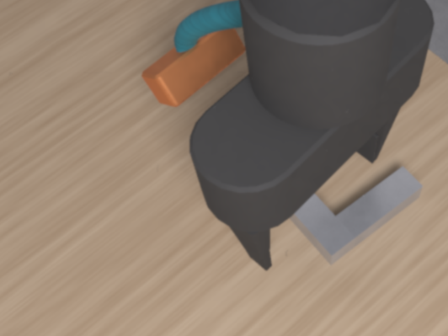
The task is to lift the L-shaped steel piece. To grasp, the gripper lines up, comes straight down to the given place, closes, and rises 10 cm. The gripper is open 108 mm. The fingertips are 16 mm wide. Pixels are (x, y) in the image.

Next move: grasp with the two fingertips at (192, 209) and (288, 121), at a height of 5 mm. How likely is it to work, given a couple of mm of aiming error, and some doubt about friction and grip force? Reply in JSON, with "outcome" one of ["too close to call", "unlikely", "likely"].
{"outcome": "unlikely"}
